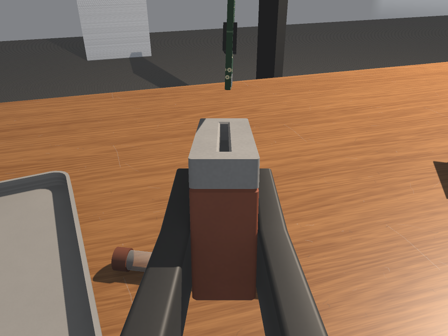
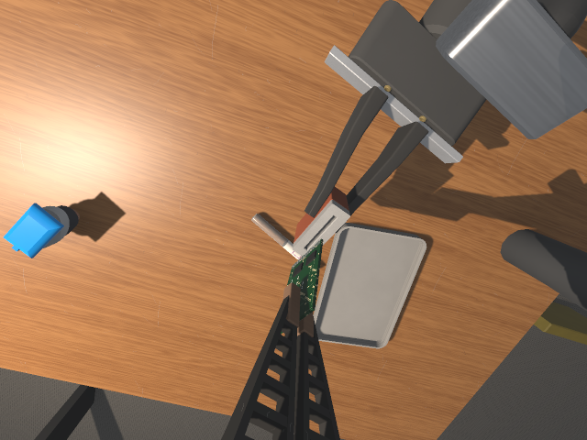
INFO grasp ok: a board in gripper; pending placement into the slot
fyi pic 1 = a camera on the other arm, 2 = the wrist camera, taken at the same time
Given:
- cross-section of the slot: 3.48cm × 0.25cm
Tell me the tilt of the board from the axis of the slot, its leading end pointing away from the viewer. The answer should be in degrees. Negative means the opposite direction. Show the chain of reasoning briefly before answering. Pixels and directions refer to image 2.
If it were straight, the board would be seen about 37° from end-on
It's seen about 40° from end-on
Its back end leans 40 - 37 = 3° away from the viewer, so its leading end points toward the viewer
=> -3
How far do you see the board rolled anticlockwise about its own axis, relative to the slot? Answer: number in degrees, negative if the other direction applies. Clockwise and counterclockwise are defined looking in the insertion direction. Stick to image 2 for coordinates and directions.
-2
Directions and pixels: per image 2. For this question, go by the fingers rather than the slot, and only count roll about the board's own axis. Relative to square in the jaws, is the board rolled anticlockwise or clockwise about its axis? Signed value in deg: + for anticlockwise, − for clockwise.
6
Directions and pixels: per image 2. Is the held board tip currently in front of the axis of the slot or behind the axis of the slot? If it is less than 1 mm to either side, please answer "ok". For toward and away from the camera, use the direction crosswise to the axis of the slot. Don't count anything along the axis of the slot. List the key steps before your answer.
Image 2: leading end at [306, 253], slot at [319, 233]
Image 1: leading end at [228, 87], slot at [223, 134]
Let g be the gap along the axis, d the offset away from image 2's camera, and s the offset to the right in image 2
s ≈ -8.1 mm
In image 2 it looks 14.0 mm out along the axis: 0.54 g + 0.84 d + 0.04 s = 14.0
In image 1 it looks 14.1 mm out along the axis: 0.97 g + 0.19 d - 0.12 s = 14.1
Solving: g = 11.7 mm, d = 9.6 mm
=> Behind
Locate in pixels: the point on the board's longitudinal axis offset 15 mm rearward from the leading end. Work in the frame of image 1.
[230, 34]
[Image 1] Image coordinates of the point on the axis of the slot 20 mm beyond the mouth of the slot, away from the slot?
[223, 60]
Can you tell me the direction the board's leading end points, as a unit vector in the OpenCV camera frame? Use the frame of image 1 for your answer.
[-0.03, 0.97, 0.24]
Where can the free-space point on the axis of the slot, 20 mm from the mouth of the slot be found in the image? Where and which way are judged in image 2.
[319, 250]
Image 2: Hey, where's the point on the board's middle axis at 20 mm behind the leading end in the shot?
[302, 273]
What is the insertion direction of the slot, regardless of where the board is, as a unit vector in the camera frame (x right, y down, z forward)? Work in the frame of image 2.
[0.11, -0.49, 0.87]
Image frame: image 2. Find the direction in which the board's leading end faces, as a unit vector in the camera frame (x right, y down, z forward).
[0.17, -0.52, 0.84]
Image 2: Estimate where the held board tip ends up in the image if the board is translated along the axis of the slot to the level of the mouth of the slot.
[307, 243]
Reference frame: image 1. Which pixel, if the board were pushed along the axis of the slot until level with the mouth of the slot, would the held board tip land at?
[228, 125]
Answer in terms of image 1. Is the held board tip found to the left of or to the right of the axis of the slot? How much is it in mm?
1.4 mm right
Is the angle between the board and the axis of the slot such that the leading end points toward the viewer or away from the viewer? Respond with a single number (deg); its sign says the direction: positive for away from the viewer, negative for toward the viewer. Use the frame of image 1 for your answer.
-4
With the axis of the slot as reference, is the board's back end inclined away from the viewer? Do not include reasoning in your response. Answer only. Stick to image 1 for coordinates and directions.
Yes
